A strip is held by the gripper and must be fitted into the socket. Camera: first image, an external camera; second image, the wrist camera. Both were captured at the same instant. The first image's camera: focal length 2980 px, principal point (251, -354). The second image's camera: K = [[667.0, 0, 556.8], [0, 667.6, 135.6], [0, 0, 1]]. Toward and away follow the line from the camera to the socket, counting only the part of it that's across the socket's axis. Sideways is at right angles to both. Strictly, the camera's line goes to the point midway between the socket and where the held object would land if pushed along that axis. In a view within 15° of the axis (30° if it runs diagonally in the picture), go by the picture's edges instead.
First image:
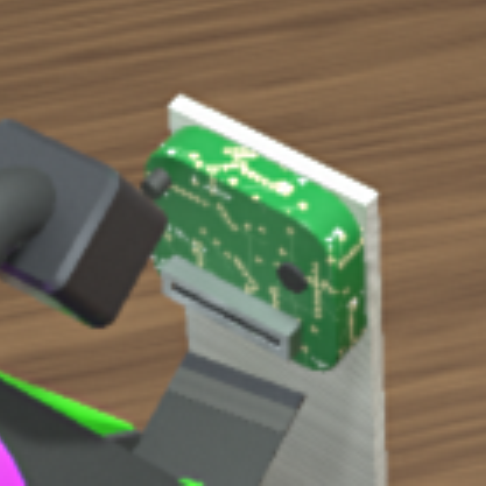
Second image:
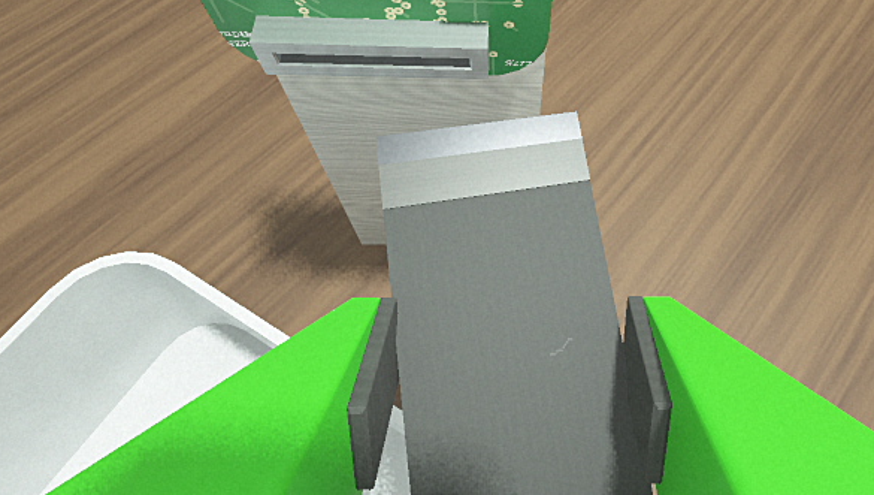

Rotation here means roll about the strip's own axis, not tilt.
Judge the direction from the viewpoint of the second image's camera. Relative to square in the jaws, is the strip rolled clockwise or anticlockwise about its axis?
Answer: clockwise
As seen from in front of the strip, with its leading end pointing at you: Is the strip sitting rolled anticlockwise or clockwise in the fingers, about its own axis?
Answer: anticlockwise
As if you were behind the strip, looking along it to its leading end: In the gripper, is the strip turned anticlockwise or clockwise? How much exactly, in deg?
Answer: clockwise, 3°
